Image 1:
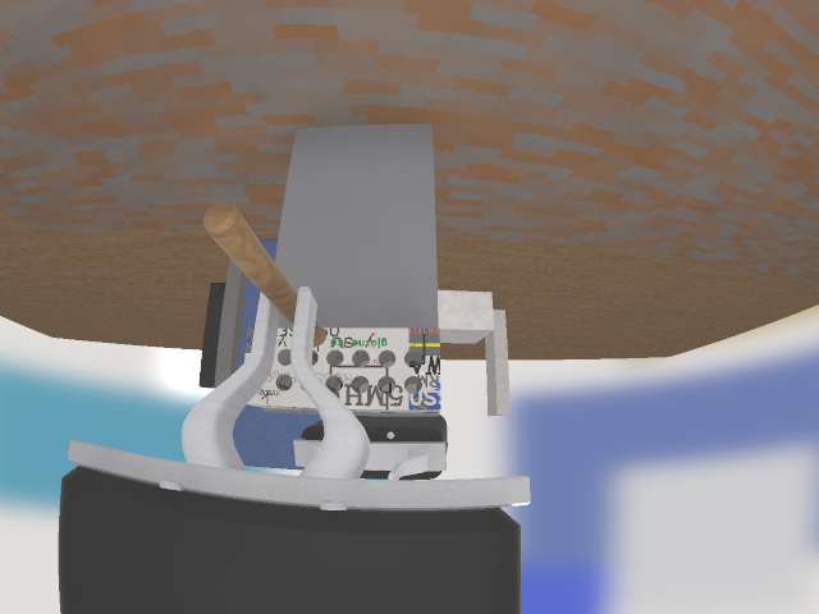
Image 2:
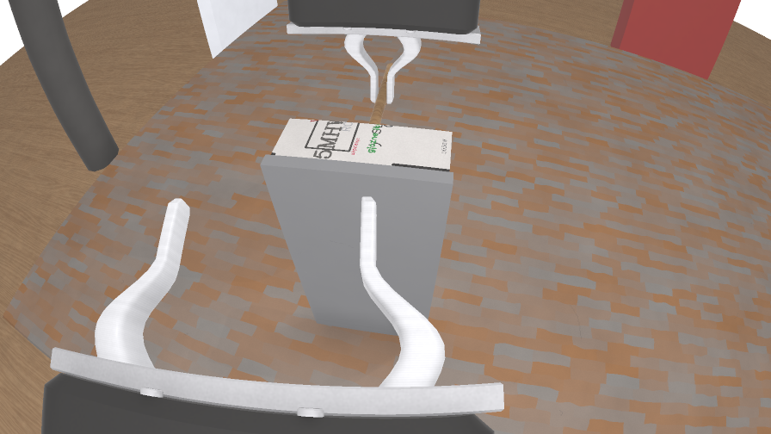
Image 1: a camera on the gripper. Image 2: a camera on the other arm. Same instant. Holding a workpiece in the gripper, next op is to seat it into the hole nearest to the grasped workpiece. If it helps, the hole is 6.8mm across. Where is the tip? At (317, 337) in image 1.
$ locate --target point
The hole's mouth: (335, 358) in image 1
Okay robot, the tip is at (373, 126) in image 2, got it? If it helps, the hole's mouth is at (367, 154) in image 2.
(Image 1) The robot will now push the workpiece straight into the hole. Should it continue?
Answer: No. Swing the workpiece's rear end 3° down in the image, pivoting on its tip. Shift the workpiece 1 mm right and 3 mm down in the image. Then guide it straight in.
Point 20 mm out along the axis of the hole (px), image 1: (324, 348)
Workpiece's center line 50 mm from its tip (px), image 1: (265, 275)
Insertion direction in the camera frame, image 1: [0.00, 0.29, 0.96]
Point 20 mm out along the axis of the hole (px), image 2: (374, 129)
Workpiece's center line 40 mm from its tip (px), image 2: (384, 90)
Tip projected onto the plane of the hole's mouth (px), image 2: (364, 157)
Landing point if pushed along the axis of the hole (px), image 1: (331, 351)
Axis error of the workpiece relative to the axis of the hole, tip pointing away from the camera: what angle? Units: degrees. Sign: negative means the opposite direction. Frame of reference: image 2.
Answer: -3
